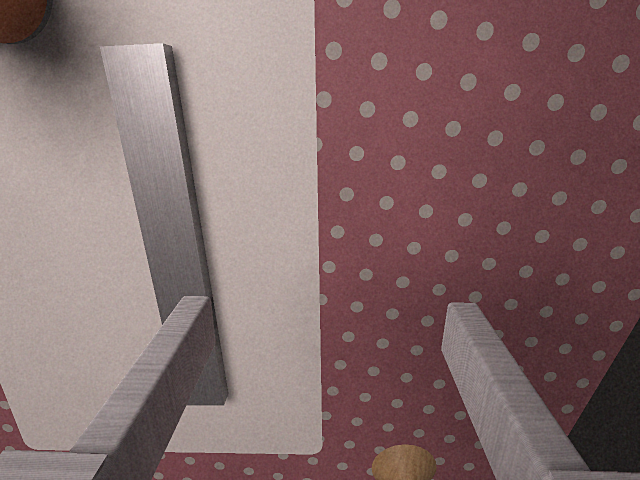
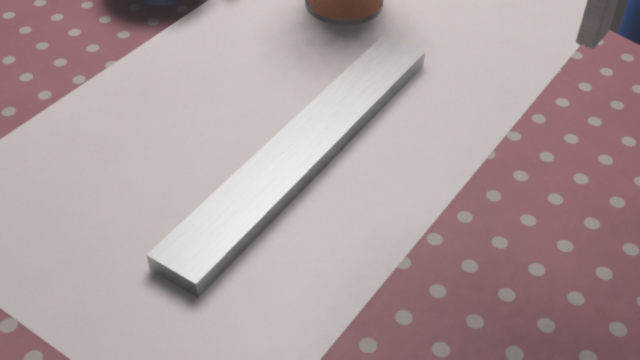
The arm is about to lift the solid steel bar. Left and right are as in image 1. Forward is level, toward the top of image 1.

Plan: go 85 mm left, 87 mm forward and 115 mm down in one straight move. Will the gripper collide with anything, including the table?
No.
